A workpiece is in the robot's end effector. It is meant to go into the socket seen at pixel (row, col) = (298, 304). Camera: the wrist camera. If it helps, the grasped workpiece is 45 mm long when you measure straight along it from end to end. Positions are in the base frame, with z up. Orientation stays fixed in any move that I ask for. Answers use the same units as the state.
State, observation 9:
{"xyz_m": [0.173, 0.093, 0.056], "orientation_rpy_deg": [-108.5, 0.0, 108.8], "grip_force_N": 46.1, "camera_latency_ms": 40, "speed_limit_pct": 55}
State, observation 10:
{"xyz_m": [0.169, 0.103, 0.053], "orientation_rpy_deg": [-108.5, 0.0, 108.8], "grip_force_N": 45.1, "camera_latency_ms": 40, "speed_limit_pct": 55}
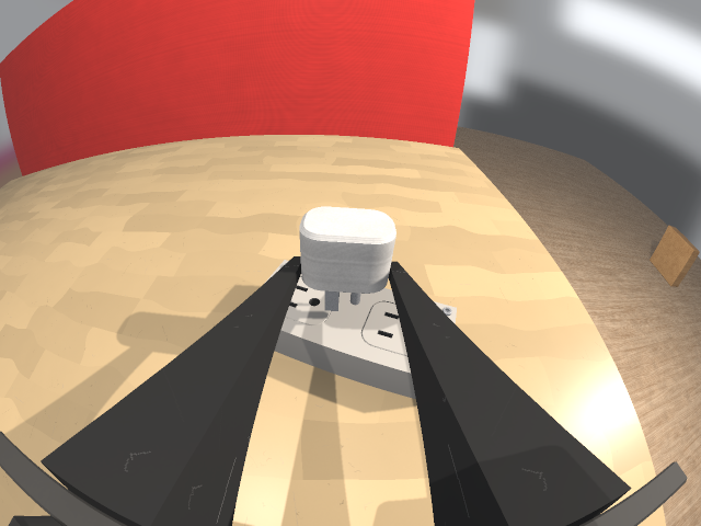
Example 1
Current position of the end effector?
[0.169, 0.103, 0.053]
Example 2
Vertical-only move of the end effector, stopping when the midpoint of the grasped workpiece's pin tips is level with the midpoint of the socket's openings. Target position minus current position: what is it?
[0.000, 0.000, -0.009]
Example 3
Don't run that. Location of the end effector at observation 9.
[0.173, 0.093, 0.056]
